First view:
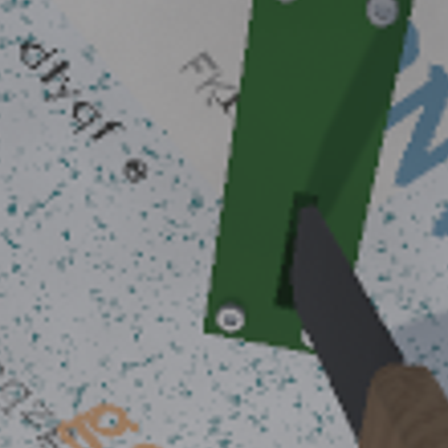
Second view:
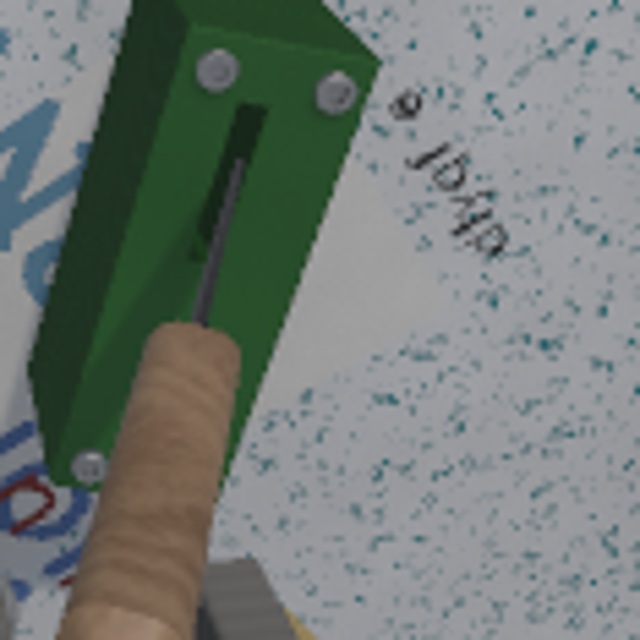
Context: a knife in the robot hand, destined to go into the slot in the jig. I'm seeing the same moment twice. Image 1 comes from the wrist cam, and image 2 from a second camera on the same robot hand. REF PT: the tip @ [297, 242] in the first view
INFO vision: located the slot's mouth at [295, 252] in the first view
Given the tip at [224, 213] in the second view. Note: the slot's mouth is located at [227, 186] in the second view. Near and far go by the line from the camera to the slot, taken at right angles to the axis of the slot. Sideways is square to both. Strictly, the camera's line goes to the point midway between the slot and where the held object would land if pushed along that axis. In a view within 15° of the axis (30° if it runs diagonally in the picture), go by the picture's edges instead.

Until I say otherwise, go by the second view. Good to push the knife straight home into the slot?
Not yet. Swing the knife's tail end 12° to the right and 11° further from the camera, pivoting on its tip. Roll it 2° clockwise, as seen from its tail end. Shift the knife 2 mm to the right and 3 mm nearer to the camera. Then push it straight in.
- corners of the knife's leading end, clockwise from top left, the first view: [300, 209], [303, 209], [293, 274], [291, 274]
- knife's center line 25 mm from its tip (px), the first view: [325, 297]
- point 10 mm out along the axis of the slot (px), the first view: [291, 272]
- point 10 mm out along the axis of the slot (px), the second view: [241, 211]
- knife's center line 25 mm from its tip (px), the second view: [209, 272]
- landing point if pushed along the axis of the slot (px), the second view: [221, 207]
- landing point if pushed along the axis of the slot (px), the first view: [297, 238]
